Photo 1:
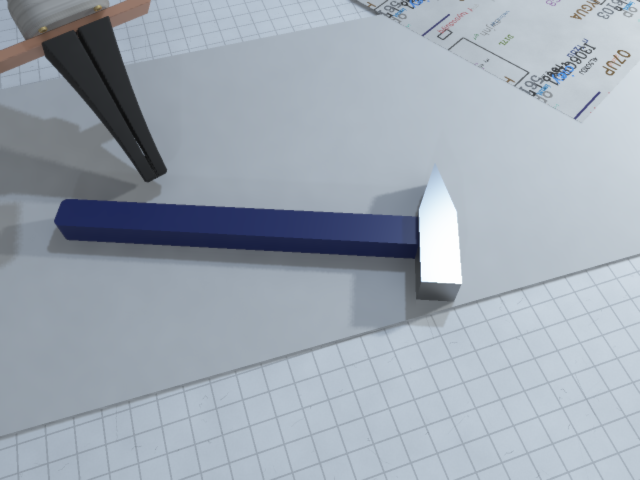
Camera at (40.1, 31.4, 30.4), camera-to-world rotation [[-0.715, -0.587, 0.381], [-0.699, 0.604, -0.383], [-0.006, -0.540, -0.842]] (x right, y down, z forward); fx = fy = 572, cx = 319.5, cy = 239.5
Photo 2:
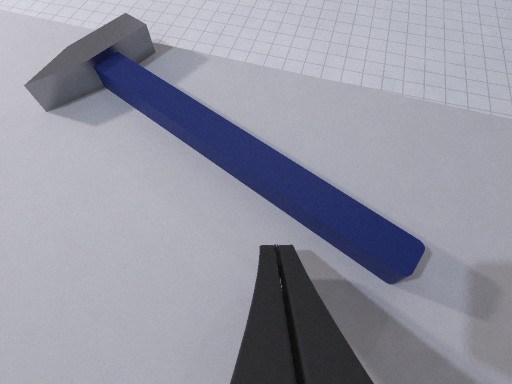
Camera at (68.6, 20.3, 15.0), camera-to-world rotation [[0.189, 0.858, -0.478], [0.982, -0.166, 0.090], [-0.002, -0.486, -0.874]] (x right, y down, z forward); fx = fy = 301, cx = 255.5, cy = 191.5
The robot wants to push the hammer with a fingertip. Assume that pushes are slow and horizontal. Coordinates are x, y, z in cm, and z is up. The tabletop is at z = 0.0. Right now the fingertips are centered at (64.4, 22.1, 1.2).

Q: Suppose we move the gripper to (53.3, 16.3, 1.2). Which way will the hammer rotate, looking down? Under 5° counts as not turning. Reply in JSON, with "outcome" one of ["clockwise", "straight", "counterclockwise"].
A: {"outcome": "counterclockwise"}
